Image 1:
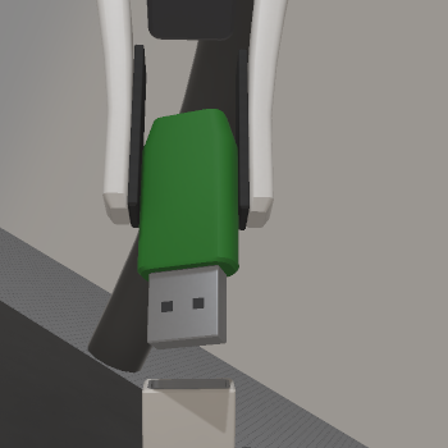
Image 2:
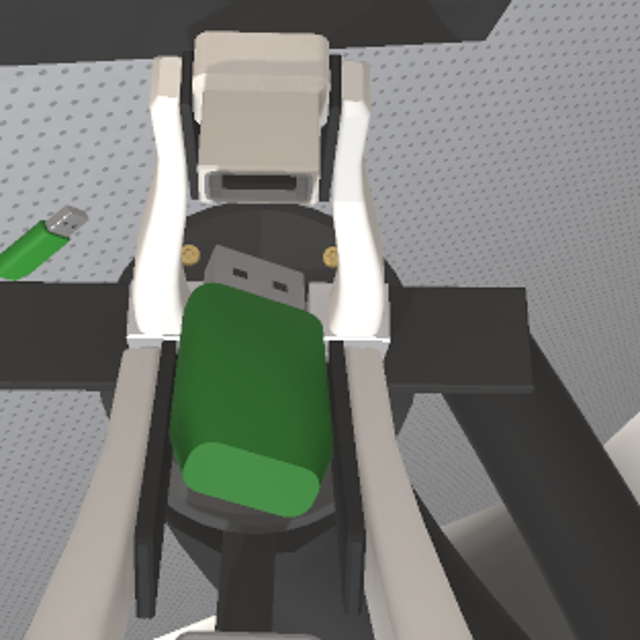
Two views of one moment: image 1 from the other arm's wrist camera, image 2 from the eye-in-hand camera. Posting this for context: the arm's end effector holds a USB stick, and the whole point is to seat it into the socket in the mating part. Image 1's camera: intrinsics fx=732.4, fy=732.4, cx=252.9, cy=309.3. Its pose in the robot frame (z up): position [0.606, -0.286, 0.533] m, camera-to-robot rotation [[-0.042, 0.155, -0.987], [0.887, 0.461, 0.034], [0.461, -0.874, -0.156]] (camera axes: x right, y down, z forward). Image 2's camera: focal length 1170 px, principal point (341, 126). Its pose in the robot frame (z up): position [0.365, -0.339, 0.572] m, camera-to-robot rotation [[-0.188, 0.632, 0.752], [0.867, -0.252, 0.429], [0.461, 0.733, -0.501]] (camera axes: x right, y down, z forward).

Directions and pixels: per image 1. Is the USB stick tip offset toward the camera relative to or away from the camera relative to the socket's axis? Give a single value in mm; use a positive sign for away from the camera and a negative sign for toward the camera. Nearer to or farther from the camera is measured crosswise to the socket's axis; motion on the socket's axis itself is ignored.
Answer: -7.0
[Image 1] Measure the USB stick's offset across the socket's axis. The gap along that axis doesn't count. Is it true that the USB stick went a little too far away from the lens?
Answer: No
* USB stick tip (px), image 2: (254, 272)
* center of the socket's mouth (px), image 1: (189, 383)
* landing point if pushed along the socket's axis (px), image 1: (186, 395)
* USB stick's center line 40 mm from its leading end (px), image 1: (190, 126)
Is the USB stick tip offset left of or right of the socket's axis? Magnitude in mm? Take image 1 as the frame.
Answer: left, 0.4 mm
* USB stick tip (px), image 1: (186, 343)
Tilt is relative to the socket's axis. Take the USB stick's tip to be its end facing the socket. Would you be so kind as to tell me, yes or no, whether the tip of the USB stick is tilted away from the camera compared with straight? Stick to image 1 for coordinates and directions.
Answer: No
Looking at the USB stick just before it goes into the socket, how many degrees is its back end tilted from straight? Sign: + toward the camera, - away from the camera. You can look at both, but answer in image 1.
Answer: -28°
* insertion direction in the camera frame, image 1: [-0.01, 0.99, 0.16]
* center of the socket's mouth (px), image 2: (258, 187)
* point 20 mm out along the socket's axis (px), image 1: (189, 266)
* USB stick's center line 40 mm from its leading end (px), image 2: (251, 474)
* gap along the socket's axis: 8.5 mm
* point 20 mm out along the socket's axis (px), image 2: (255, 323)
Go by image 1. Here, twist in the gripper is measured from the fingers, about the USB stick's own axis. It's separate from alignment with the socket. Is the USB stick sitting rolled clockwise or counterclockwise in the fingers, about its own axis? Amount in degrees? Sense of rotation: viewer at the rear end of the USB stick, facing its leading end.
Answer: clockwise, 20°
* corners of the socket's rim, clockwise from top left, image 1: (152, 380), (225, 379), (227, 387), (150, 388)
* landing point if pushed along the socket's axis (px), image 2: (255, 218)
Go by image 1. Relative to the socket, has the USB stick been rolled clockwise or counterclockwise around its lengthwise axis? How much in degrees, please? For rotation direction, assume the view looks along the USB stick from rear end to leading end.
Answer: clockwise, 20°
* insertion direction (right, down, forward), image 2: [-0.02, -0.77, 0.64]
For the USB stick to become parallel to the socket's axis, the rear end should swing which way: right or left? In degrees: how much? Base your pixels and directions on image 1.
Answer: left, 1°
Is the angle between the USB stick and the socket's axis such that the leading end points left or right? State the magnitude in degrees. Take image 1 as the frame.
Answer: left, 1°
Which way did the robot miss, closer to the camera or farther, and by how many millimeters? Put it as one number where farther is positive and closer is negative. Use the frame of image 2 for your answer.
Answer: +7.0 mm
